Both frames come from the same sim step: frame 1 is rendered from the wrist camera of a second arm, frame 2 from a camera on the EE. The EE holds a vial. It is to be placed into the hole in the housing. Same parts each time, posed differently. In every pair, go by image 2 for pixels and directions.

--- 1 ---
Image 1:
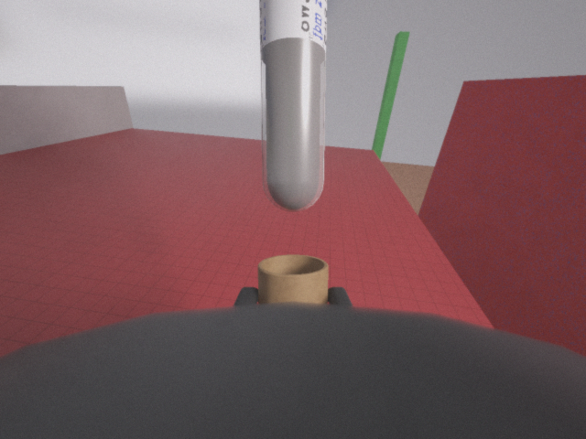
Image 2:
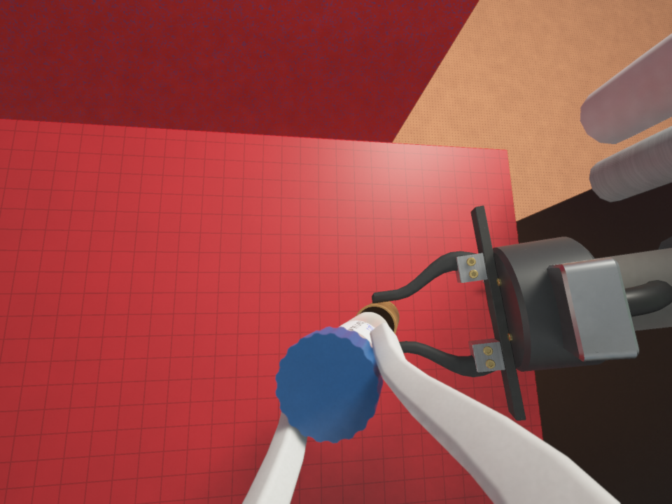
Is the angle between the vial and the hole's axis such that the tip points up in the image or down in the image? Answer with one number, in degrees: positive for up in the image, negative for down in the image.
0

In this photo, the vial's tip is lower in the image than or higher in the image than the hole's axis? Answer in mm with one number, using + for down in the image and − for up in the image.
0.0

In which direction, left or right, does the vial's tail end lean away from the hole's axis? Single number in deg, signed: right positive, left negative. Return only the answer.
0

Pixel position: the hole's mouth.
(374, 326)

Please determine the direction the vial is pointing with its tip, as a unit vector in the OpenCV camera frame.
[0.21, 0.08, 0.97]

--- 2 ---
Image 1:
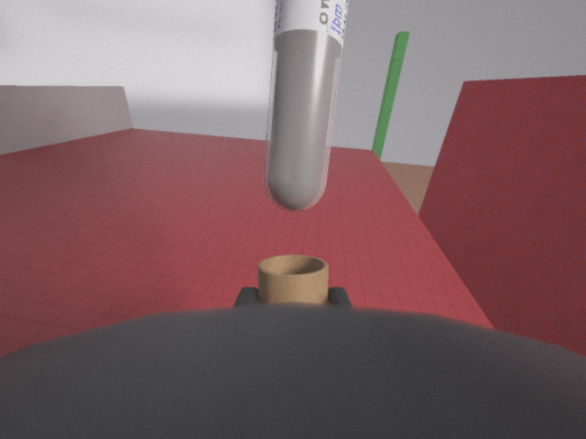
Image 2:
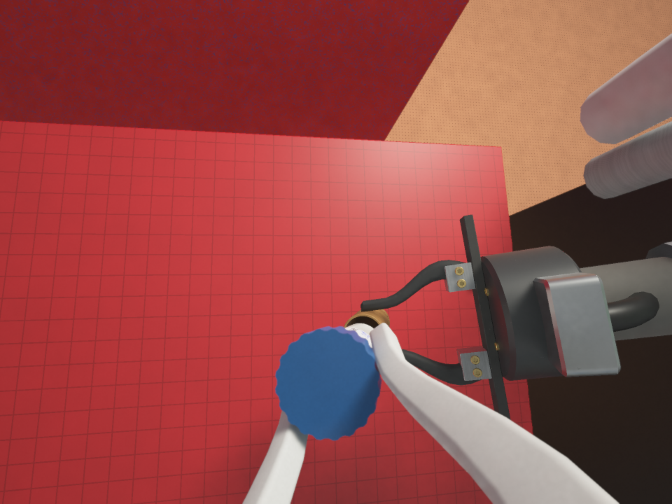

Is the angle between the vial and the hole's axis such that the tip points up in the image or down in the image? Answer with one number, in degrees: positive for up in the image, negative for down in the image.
-6

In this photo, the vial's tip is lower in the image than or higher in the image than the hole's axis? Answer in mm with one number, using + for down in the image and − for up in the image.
0.3

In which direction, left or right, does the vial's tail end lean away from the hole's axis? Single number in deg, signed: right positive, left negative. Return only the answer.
3

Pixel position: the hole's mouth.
(363, 335)

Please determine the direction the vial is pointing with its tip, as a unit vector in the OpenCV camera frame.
[0.16, 0.16, 0.97]

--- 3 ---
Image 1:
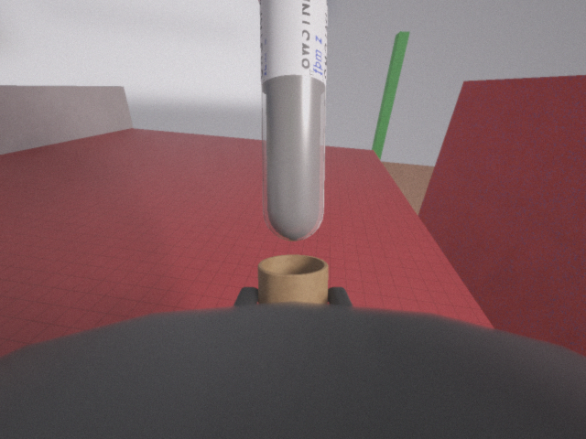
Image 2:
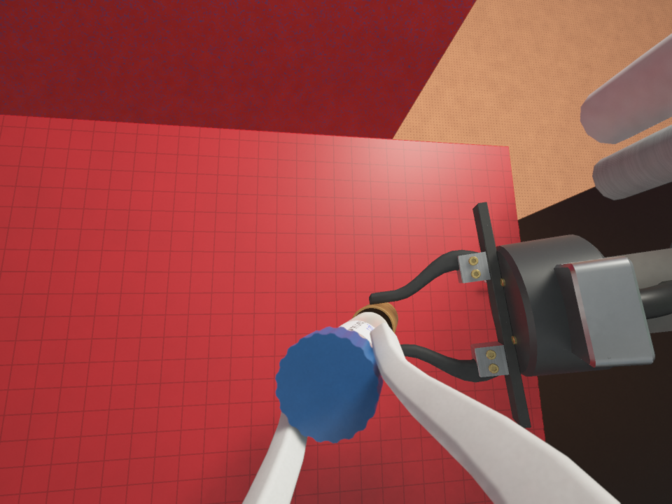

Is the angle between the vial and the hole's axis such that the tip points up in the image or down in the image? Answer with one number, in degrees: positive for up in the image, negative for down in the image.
0

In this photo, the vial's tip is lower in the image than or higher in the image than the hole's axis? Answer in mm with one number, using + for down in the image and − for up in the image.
-0.2

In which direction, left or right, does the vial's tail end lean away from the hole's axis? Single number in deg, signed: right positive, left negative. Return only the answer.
0

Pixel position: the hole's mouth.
(372, 328)

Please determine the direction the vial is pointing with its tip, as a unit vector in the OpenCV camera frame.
[0.21, 0.08, 0.97]

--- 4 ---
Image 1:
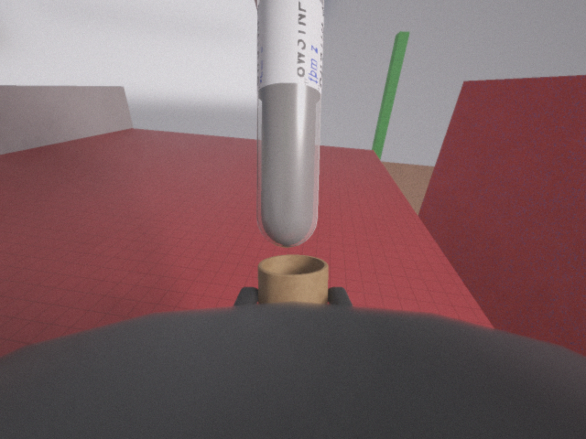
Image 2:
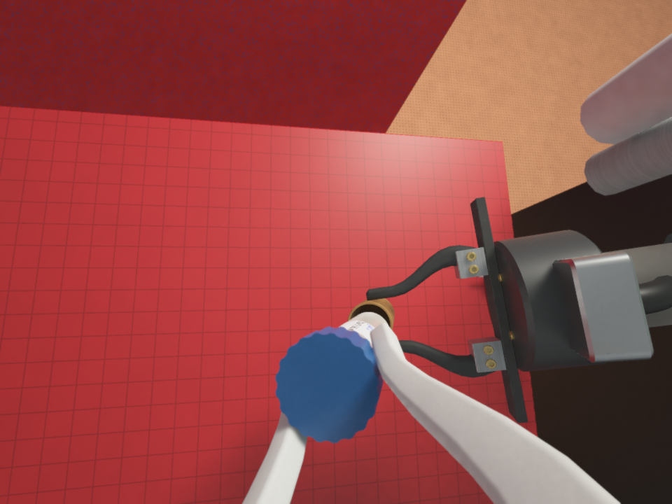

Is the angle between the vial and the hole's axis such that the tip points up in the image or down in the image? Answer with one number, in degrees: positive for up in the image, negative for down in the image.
-1

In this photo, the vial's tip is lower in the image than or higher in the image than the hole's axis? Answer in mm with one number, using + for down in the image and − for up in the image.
2.3

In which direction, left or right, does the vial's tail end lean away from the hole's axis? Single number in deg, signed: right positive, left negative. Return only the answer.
-1

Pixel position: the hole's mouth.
(369, 324)

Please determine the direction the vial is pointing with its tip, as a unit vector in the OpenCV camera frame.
[0.21, 0.08, 0.97]

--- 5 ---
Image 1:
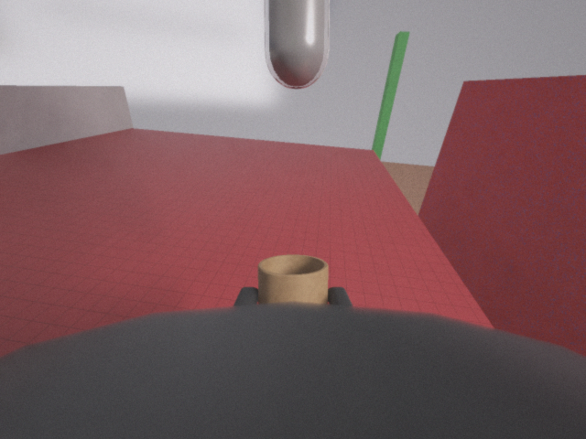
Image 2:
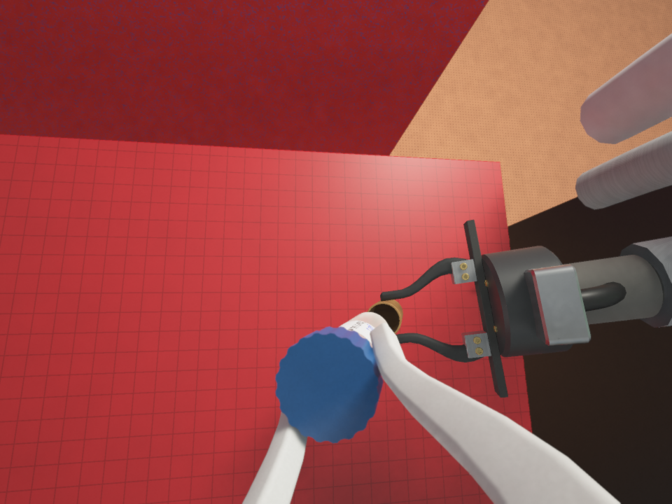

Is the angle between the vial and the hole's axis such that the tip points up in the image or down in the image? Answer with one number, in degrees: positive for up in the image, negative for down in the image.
0

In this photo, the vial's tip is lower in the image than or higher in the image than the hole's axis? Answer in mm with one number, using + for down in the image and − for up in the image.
-1.1

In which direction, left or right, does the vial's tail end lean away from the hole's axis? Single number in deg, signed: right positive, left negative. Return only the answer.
0

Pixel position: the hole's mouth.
(383, 320)

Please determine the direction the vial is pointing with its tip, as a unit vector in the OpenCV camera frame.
[0.21, 0.08, 0.97]
